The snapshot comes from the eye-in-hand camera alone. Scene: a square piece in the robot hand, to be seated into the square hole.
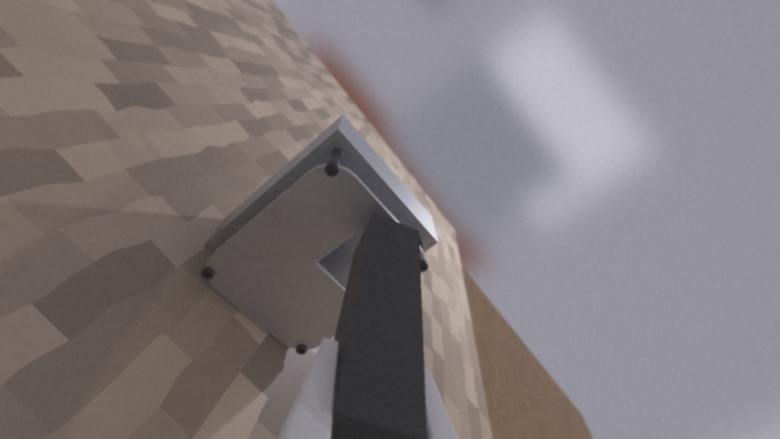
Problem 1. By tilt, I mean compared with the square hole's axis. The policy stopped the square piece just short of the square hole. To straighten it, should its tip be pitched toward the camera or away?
Its tip should be pitched away from the camera.
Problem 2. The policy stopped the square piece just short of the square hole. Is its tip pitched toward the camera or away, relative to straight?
Its tip is pitched toward the camera.
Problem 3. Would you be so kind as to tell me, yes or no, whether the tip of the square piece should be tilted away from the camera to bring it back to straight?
Yes
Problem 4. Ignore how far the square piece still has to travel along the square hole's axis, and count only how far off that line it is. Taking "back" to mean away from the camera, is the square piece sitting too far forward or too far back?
too far forward
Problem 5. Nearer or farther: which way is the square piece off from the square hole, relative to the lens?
Nearer
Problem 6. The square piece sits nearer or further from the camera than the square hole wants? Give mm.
Nearer, 20 mm.
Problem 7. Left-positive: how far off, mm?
-16 mm
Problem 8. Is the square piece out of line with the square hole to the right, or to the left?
right
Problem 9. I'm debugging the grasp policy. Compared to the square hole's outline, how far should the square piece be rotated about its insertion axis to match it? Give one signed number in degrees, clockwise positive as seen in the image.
27°
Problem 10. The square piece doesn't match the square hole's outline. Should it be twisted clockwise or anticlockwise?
clockwise
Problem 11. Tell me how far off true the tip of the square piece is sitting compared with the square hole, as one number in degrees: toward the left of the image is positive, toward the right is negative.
-4°
